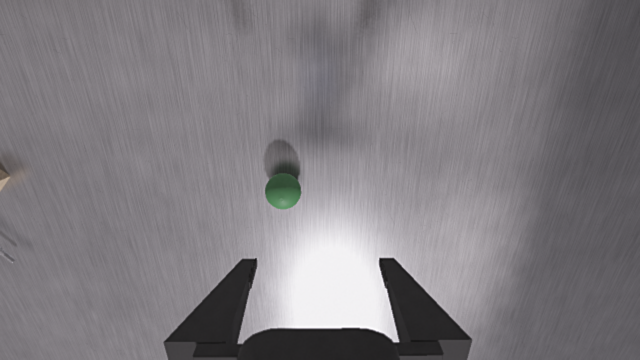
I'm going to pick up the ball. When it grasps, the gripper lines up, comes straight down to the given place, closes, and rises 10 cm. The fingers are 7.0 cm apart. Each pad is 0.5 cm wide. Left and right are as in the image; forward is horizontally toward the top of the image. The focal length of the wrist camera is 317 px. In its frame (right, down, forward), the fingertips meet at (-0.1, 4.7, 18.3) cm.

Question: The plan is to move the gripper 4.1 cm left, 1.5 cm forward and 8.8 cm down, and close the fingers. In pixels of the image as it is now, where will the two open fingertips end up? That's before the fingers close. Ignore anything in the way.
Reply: (224, 177) and (310, 176)

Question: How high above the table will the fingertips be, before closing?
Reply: 1.5 cm

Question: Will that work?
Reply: No
